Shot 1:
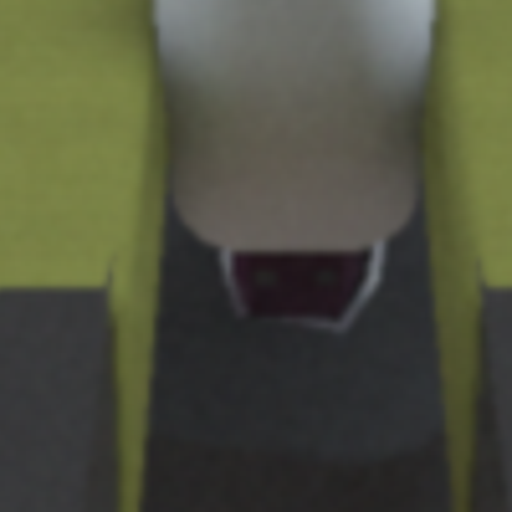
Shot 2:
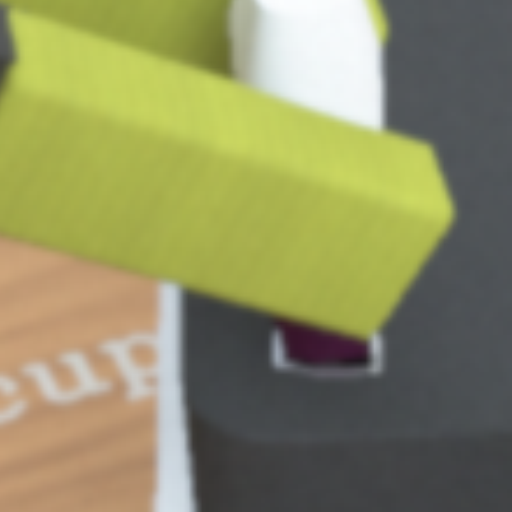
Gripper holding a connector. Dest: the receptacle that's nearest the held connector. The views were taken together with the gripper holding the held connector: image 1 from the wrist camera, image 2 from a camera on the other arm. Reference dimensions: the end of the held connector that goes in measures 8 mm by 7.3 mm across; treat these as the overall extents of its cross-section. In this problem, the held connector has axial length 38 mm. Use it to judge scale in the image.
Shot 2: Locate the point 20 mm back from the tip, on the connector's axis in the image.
[310, 155]
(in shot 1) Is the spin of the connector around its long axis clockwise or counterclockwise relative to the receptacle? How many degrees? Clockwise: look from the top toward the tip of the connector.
counterclockwise, 9.6 degrees
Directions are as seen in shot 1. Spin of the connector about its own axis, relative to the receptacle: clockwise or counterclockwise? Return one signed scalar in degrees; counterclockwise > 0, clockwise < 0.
9.6
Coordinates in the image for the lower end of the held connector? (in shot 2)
[319, 333]
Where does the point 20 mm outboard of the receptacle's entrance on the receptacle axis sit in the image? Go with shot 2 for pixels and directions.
[318, 158]
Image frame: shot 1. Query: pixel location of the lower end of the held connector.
[295, 264]
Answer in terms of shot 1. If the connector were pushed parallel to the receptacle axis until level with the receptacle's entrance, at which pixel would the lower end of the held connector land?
[295, 265]
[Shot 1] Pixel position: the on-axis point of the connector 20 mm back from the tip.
[294, 103]
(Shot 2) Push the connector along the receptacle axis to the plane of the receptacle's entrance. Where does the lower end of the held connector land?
[319, 334]
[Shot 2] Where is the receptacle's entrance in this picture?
[326, 336]
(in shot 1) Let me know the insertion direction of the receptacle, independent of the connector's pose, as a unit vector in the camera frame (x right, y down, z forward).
[0.01, 0.57, 0.82]
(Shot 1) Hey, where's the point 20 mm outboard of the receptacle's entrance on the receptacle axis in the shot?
[302, 95]
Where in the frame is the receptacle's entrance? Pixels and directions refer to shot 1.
[302, 257]
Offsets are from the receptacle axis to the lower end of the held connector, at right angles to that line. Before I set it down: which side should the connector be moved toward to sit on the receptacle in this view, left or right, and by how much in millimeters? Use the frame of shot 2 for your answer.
Right, 0.6 millimeters
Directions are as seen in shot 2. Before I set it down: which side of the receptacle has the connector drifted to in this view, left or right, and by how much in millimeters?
Left, 0.6 millimeters
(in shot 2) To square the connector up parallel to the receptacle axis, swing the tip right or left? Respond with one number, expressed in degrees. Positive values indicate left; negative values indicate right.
0.0
